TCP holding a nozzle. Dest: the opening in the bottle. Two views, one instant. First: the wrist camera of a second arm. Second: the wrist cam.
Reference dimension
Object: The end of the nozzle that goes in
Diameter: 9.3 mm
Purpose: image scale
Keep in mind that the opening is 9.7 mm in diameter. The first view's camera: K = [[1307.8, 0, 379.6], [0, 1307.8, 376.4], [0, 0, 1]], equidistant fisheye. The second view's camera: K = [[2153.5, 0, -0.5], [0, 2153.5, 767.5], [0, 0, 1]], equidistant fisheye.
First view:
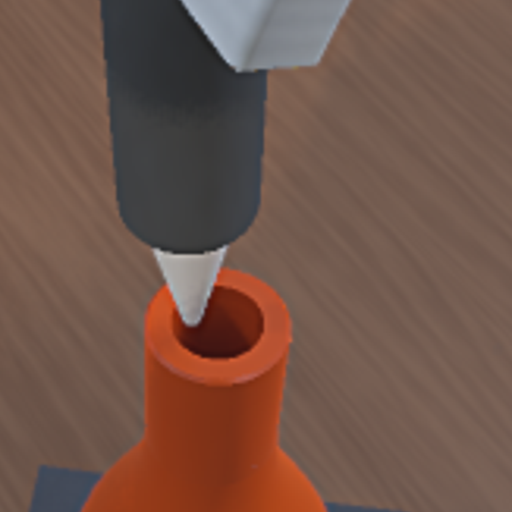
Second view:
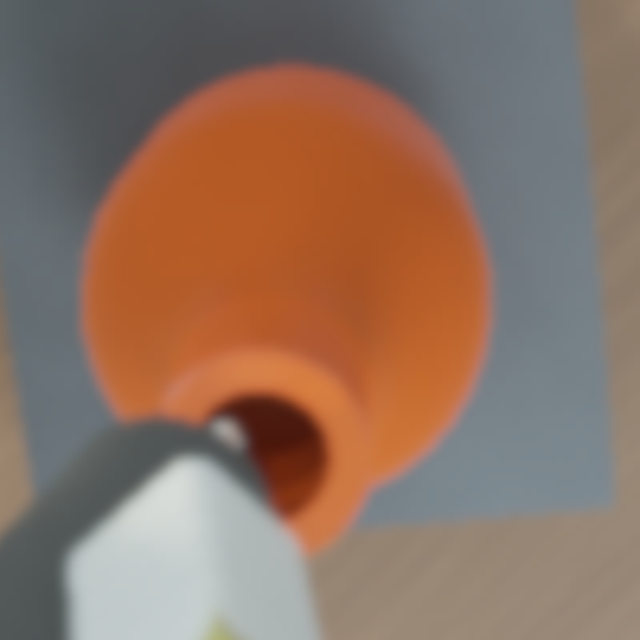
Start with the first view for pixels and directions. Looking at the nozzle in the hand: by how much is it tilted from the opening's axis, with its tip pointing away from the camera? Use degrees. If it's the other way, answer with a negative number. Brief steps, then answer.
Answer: If it were straight, the nozzle would be seen about 38° from end-on
It's seen about 32° from end-on
Its tail end leans 38 - 32 = 6° towards the camera, so its tip points away from the camera
Answer: 6

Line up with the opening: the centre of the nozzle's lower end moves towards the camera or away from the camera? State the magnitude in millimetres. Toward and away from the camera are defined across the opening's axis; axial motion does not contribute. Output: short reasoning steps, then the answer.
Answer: The first view: tip at (191, 317), opening at (217, 322)
The second view: tip at (224, 436), opening at (261, 457)
Let g be the gap along the axis, d the offset away from the first view's camera, and s the offset to the right in the first view
s ≈ -2.7 mm
In the first view it looks 0.3 mm out along the axis: 0.62 g + 0.79 d + 0.01 s = 0.3
In the second view it looks -2.6 mm across the axis (right is positive): 0.93 d + 0.36 s = -2.6
Solving: g = 2.8 mm, d = -1.8 mm
Answer: Away, 1.8 mm

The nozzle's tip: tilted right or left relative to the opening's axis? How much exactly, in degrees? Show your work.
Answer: Tip at (191, 317)
30 mm back along its center line: (187, 122)
If it were straight, that would be at (201, 94)
The difference has a component of 12.2 px left
At about 12.12 px/mm, that's 12.2 / 12.12 = 1.0 mm
Its tail end leans asin(1.0 / 30) = 2° that way, so its tip points right
Answer: Right, 2 degrees
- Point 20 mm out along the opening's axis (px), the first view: (226, 187)
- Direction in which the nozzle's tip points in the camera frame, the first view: [-0.11, 0.49, 0.86]
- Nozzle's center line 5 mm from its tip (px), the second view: (211, 455)
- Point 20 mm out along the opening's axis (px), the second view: (246, 546)
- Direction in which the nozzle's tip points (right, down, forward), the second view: [0.27, -0.38, 0.88]
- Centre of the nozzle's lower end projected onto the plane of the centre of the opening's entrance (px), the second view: (227, 425)
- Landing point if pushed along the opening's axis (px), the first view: (191, 334)
